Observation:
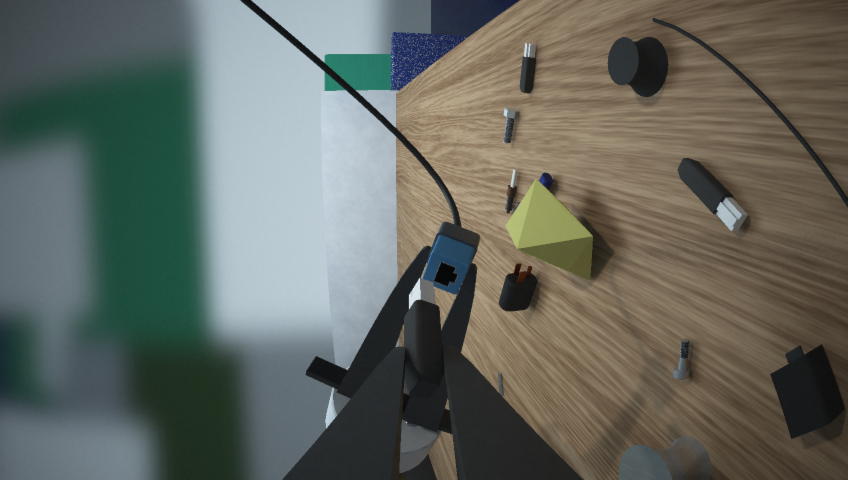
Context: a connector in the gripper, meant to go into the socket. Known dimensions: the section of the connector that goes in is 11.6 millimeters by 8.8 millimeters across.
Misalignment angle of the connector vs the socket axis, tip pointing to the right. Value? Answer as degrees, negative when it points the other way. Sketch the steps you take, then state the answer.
Tip at [421, 288]
50 mm back along its center line: [423, 379]
If it were straight, that would be at [385, 371]
The difference has a component of 38.9 px to the right
At about 2.78 px/mm, that's 38.9 / 2.78 = 14.0 mm
Its back end leans asin(14.0 / 50) = 16° that way, so its tip points to the left
Answer: -16

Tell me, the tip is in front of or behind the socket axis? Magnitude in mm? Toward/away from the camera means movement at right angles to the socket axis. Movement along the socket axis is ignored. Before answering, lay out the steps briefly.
Tip at [421, 288], socket at [444, 274]
Gap along the axis ≈ 13.0 mm
Pushed straight in, it lands at [428, 272]
Its miss has a component of 4.2 px away from the viewer
Scale that way ≈ 1.67 px/mm
Offset = 4.2 / 1.67 = 2.5 mm
Answer: Behind, 2.5 mm

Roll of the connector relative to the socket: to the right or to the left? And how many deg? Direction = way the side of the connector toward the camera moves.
Right, 10°
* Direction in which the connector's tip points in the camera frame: [-0.02, -0.58, 0.81]
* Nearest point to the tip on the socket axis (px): [438, 291]
